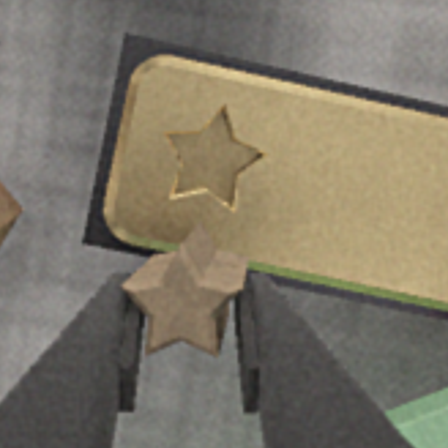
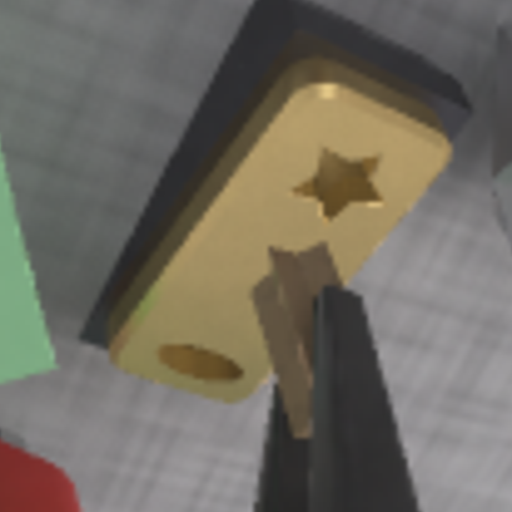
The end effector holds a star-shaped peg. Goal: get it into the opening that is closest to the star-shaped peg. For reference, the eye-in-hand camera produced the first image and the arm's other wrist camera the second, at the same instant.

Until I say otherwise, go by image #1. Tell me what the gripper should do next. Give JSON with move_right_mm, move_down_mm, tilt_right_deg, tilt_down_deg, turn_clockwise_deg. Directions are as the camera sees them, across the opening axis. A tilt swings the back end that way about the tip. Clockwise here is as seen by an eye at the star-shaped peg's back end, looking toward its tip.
{"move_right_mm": 3.4, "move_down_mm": -14.7, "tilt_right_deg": 7, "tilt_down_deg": 1, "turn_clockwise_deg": 12}
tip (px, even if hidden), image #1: (200, 271)
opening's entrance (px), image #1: (212, 160)
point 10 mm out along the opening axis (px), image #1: (216, 162)
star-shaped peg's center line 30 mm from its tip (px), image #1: (183, 303)
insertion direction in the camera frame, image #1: [-0.04, -0.15, 0.99]
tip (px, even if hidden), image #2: (294, 272)
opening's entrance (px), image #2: (341, 185)
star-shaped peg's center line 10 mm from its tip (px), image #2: (309, 313)
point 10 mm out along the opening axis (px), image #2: (352, 223)
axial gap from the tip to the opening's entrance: 29.3 mm
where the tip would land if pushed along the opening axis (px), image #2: (267, 153)
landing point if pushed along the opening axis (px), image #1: (192, 247)
